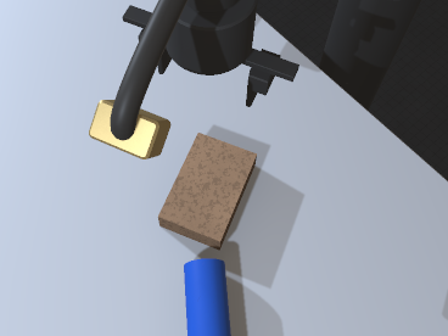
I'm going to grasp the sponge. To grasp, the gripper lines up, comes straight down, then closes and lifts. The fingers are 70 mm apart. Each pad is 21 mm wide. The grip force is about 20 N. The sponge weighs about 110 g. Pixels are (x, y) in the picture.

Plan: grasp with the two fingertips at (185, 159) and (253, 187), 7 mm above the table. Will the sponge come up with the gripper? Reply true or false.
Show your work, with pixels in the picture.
Way in: clear.
The fingers overlap it by 18 mm from their tips.
Width at the pads: 58 mm
Once gripped, the pads press on it head-on.
Weight: about 110 g
Center of mass: (208, 189), 21 mm horizontally from the middle of where it's gripped
The pads can hold that.
Answer: true
